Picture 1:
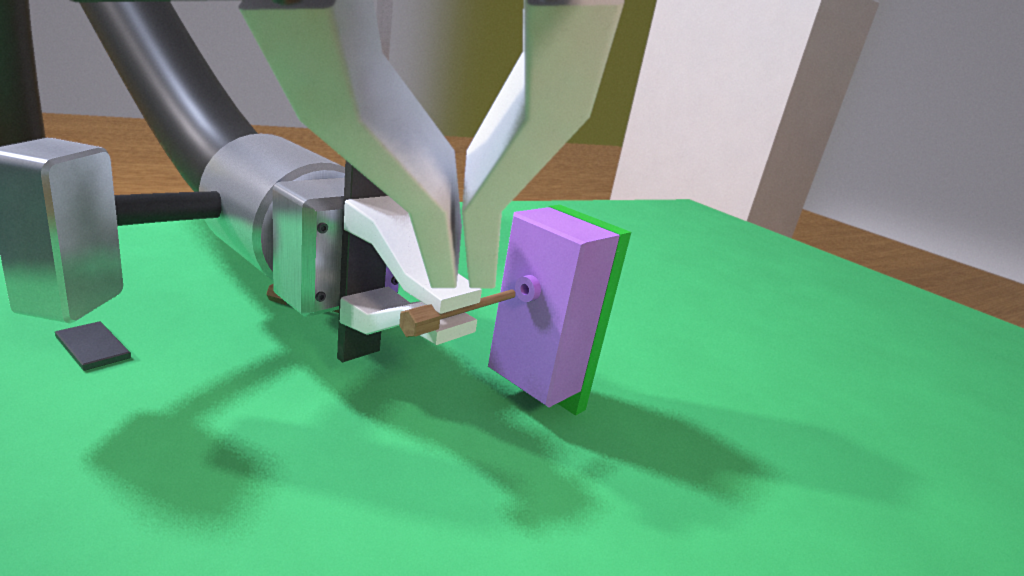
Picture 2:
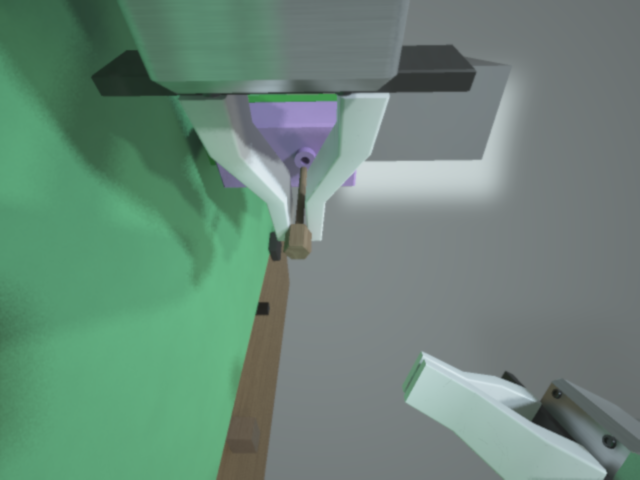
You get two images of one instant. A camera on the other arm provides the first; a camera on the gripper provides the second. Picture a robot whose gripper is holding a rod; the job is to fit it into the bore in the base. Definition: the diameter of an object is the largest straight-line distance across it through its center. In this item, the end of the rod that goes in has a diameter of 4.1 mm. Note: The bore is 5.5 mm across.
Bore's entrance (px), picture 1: [524, 289]
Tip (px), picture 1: [512, 293]
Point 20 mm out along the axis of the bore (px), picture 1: [494, 297]
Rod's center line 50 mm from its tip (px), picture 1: [427, 318]
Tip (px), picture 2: [303, 169]
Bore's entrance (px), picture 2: [305, 160]
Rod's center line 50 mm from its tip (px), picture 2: [298, 235]
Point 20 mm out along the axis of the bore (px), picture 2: [303, 182]
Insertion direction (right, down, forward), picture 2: [0.00, -0.76, 0.65]
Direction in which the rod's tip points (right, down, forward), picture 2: [0.01, -0.76, 0.65]
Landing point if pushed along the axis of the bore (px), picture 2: [304, 160]
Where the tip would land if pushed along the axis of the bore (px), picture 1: [524, 290]
